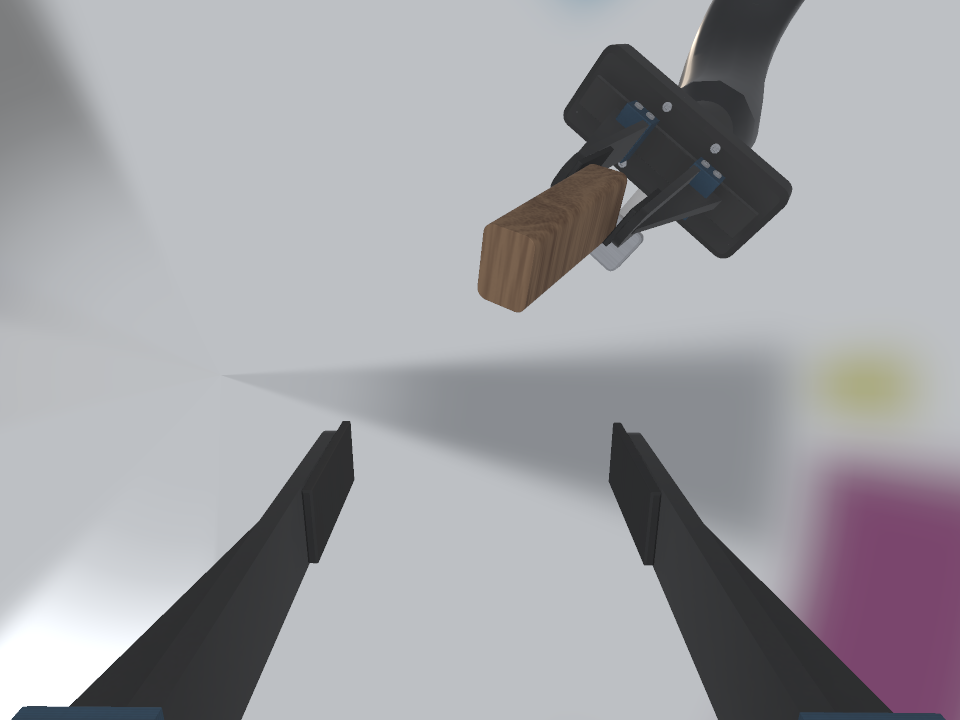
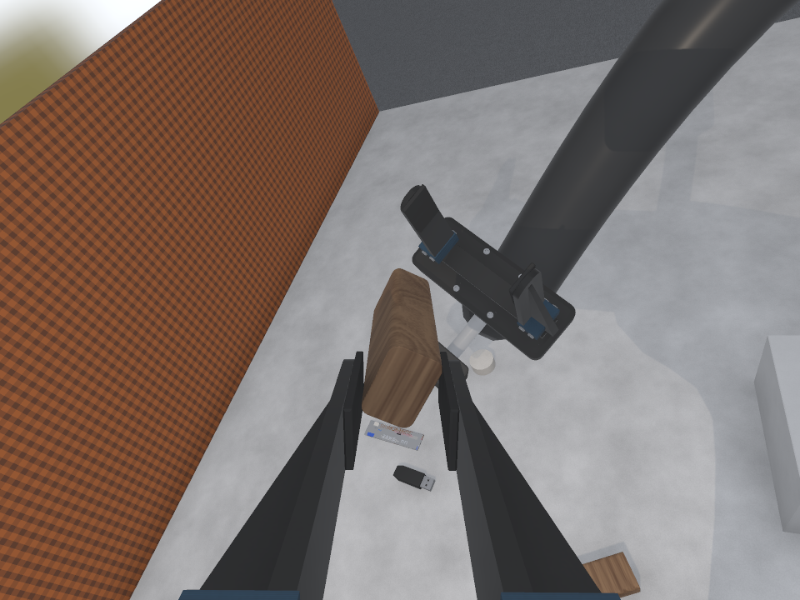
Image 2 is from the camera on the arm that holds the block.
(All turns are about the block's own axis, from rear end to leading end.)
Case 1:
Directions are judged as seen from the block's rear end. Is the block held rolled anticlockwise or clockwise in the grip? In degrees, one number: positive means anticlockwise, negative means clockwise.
-25

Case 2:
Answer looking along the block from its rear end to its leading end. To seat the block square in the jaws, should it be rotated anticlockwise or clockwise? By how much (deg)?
anticlockwise, 25°

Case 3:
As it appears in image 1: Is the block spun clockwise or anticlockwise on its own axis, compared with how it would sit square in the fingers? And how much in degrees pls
anticlockwise, 25°

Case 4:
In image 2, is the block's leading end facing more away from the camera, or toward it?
away

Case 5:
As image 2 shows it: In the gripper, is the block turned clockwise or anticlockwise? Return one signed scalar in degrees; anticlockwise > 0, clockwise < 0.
-25
